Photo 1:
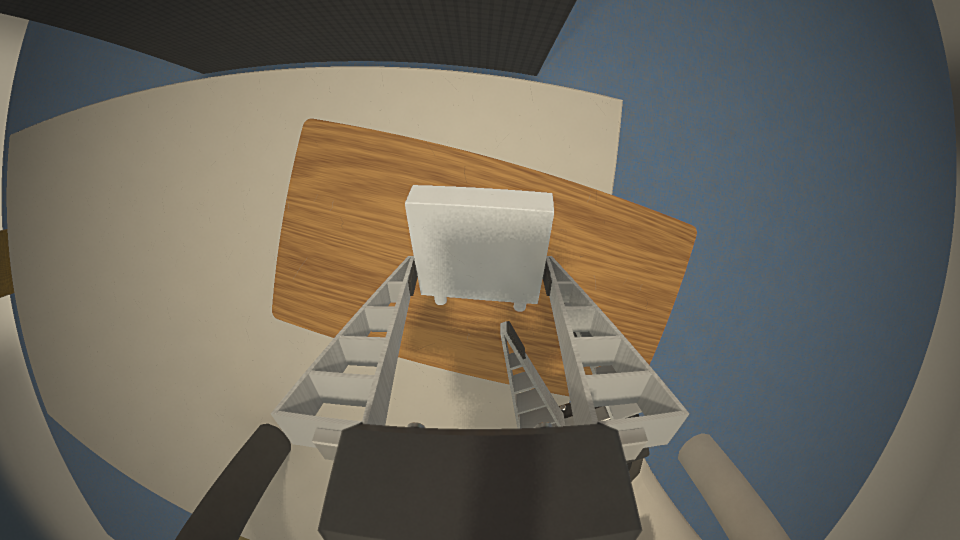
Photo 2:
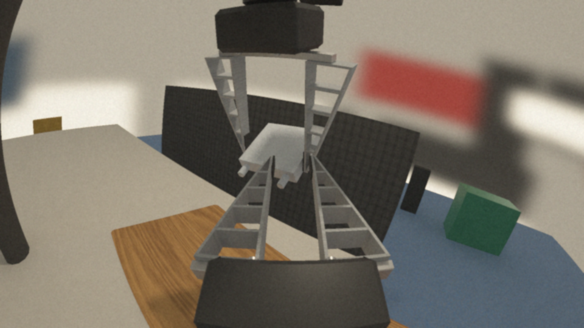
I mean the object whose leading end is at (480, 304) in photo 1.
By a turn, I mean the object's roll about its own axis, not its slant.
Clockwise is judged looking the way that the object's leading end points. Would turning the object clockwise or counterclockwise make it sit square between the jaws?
counterclockwise
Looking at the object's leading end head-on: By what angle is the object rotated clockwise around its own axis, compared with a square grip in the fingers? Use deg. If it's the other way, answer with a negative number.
-6
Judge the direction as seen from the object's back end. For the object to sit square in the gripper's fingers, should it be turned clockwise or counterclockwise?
counterclockwise
